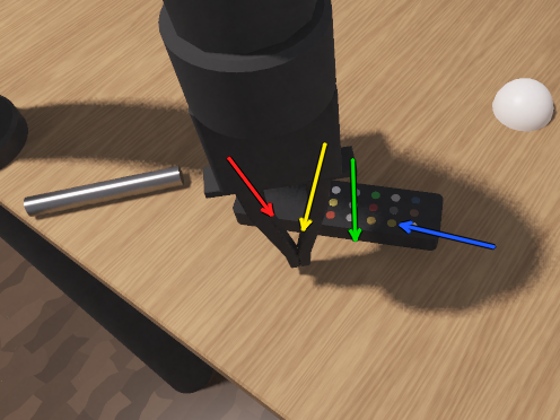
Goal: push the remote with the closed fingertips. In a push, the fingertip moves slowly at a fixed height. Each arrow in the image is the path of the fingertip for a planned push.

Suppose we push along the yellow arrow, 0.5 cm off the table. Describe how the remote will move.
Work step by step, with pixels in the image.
The push goes from (324, 144) to (303, 228).
In the image, it goes mostly down.
The center of mass is at (338, 209).
The push's line passes left of the center of mass.
Pushing down, left of the center of mass, turns it counterclockwise.
Answer: It slides, and turns counterclockwise by about 30° (seen from above).
